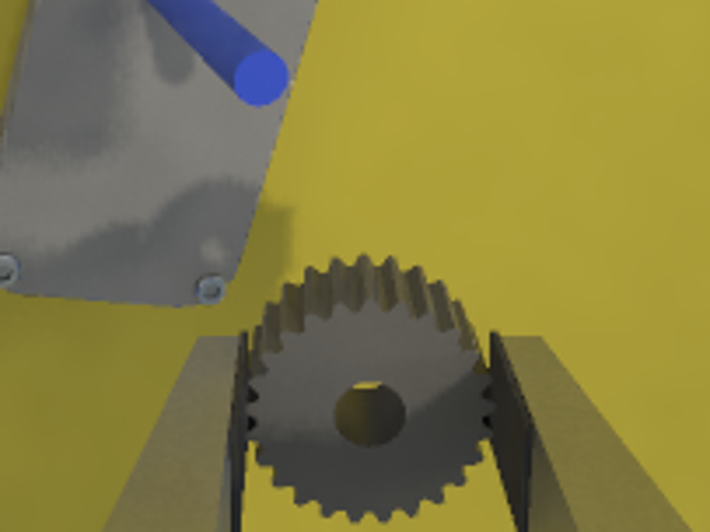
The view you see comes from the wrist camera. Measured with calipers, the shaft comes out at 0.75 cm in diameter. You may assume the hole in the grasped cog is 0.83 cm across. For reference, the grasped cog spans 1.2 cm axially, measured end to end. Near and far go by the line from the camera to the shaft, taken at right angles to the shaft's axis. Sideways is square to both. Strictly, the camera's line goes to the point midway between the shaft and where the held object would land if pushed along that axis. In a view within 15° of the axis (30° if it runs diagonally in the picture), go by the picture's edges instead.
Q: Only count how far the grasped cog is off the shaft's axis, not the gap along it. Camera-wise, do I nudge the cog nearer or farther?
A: nearer
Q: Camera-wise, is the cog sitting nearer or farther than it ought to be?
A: farther
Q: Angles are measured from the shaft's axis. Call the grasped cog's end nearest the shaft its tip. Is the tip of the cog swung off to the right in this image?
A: Yes.
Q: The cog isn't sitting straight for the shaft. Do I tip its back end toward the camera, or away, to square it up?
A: Away
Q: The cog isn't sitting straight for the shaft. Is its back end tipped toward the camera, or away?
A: Toward
